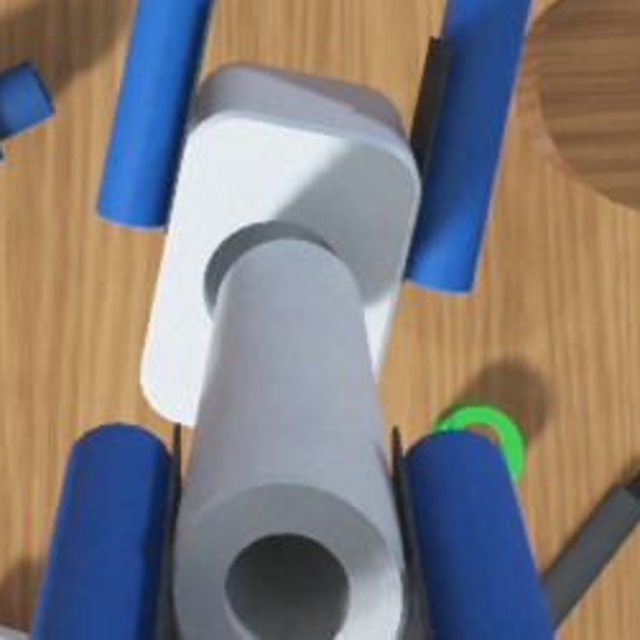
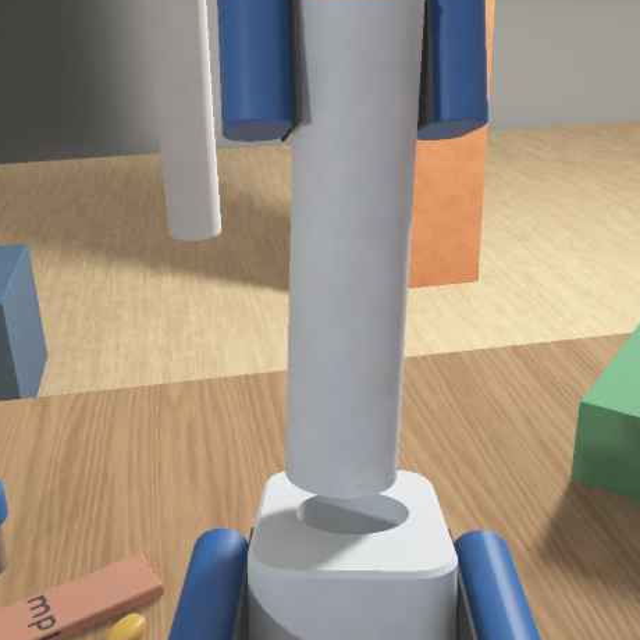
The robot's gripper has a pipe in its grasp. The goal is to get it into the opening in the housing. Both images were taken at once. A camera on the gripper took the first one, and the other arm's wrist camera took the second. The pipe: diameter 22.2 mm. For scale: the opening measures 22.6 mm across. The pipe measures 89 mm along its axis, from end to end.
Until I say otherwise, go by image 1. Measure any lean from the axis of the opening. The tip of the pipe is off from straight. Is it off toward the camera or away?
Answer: away
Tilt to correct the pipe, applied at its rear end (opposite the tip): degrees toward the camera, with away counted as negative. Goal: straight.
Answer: -7°
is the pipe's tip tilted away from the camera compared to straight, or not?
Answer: yes
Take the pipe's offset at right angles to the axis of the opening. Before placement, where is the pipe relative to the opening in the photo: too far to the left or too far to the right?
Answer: It's too far to the right.
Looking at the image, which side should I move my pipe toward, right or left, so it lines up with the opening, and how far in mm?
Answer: Left, 2.3 mm
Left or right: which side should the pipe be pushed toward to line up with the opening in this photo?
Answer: left
